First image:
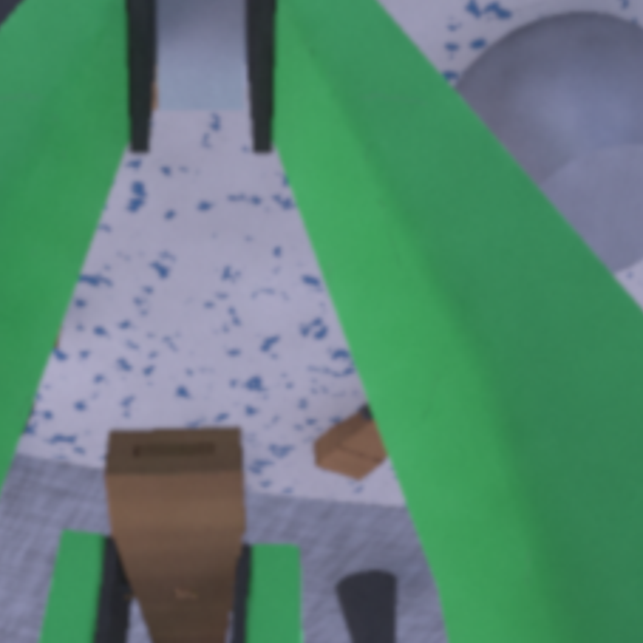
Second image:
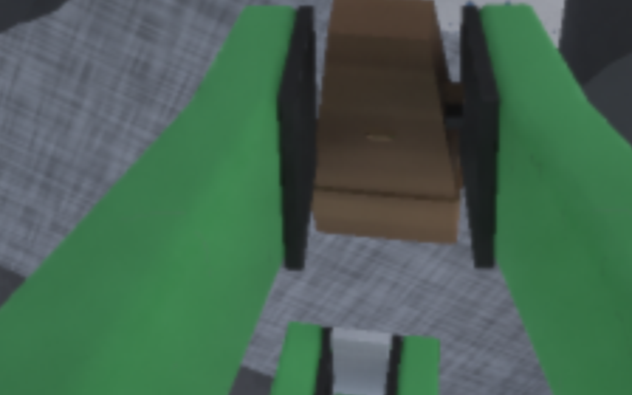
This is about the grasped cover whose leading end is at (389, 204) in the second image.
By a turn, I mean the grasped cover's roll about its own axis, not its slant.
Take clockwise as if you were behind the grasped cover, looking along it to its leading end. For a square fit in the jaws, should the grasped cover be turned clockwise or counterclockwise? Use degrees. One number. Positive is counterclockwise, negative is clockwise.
6.8
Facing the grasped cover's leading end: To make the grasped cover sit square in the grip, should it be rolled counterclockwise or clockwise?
Clockwise
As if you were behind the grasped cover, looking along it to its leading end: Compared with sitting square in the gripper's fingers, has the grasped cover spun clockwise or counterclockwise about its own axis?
Clockwise
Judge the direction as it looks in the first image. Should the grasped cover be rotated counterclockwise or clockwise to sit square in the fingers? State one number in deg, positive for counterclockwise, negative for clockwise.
-6.8
